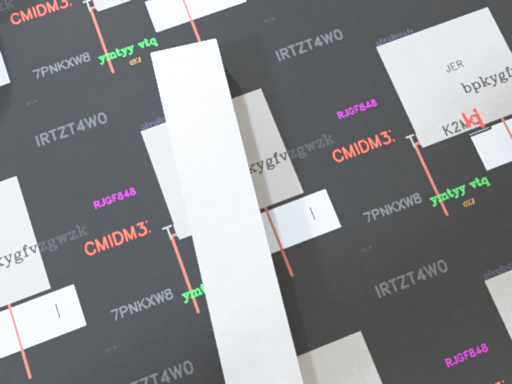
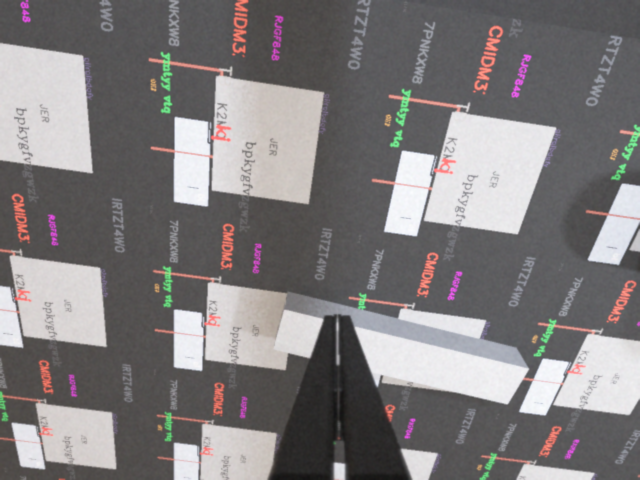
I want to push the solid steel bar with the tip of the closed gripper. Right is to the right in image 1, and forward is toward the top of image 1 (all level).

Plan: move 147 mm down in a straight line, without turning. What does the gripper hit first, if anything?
Nothing
